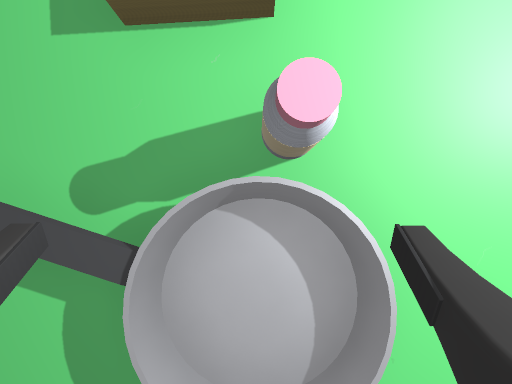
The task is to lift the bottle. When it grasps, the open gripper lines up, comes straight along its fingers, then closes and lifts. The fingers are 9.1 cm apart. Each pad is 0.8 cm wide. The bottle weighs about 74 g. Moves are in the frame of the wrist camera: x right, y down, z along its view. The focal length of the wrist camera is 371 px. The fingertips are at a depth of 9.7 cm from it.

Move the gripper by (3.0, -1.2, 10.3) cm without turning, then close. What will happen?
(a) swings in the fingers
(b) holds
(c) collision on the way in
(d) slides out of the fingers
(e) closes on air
e
